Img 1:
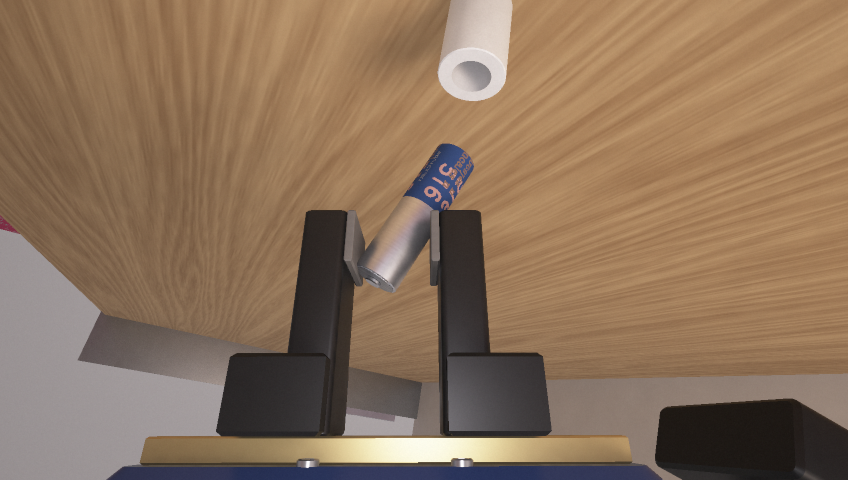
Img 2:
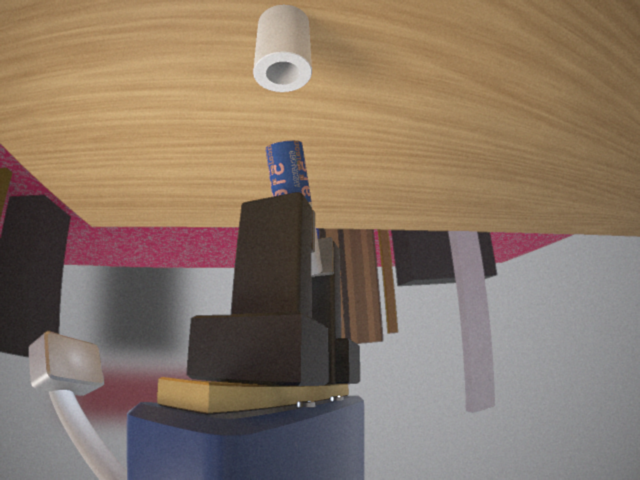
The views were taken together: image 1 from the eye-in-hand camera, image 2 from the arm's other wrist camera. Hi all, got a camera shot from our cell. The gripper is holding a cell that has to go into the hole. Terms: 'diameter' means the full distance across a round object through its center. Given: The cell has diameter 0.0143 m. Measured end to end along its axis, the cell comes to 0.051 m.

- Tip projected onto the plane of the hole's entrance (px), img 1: (467, 76)

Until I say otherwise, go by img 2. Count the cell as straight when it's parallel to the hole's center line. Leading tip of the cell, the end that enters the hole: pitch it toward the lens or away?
Away

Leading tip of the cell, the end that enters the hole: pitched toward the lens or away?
Toward the lens

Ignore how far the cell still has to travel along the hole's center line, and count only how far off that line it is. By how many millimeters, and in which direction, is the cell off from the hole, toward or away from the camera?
1.5 mm away from the camera

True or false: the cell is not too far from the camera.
False
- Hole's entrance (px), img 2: (282, 73)
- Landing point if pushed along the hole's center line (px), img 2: (283, 75)
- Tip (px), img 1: (455, 158)
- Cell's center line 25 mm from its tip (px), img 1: (417, 214)
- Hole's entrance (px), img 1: (471, 76)
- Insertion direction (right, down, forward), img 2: [-0.05, -0.96, 0.28]
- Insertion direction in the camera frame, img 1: [0.15, -0.90, 0.41]
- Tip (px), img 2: (283, 144)
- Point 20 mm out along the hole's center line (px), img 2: (282, 107)

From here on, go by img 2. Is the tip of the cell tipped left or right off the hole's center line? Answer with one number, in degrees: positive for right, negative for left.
-8

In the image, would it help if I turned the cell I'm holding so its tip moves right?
Yes
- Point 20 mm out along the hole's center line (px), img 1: (465, 118)

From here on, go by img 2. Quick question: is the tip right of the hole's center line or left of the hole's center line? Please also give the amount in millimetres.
0.5 mm right

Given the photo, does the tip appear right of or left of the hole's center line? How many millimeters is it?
0.5 mm right
